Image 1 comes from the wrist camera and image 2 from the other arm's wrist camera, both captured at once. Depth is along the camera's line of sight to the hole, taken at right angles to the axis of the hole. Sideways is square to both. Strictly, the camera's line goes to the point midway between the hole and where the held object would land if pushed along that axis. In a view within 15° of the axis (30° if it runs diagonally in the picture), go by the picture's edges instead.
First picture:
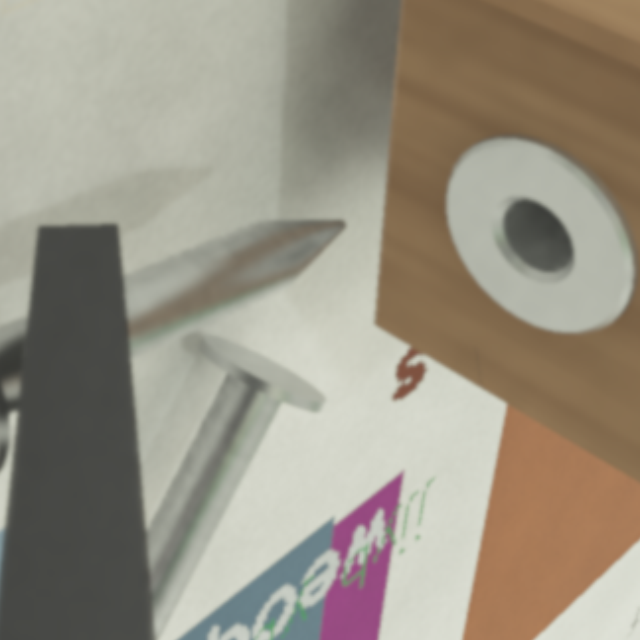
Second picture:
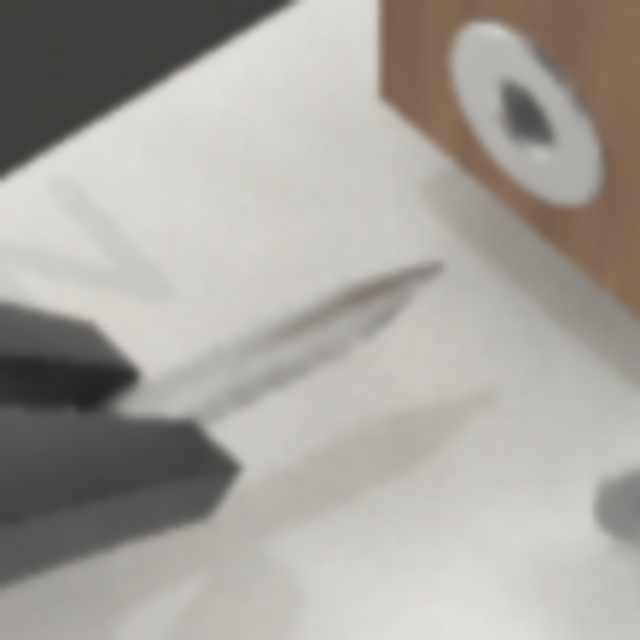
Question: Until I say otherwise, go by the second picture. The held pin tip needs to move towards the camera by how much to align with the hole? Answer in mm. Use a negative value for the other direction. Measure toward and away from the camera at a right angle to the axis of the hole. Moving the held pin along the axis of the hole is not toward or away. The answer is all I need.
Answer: 10.0
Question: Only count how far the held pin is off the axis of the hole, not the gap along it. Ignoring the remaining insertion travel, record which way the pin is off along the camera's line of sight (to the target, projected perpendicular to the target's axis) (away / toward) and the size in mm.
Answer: Away, 10.0 mm
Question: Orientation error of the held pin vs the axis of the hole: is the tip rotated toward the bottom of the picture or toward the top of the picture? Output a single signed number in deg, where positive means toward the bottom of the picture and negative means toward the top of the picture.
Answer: 9
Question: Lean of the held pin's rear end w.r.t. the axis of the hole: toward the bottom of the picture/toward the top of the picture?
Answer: Up
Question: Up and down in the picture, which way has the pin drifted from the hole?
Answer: Down
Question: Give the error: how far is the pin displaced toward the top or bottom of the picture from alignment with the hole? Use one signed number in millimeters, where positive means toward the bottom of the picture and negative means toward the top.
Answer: +5.6 mm
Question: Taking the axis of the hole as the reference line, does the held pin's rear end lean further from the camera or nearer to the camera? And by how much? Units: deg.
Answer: Further, 7°
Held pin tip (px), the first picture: (342, 224)
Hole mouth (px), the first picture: (532, 240)
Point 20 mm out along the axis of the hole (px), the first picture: (362, 374)
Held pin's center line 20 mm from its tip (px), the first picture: (153, 305)
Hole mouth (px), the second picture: (522, 118)
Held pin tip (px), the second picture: (441, 266)
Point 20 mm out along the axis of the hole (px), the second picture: (326, 260)
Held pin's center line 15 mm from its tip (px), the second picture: (276, 351)
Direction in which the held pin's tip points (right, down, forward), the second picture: [0.86, -0.45, 0.24]
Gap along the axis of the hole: 8.1 mm
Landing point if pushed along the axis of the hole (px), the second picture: (516, 210)
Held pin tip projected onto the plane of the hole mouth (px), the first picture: (408, 177)
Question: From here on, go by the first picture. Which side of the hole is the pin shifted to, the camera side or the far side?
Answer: The far side, 6.6 mm.
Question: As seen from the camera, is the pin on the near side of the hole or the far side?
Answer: far
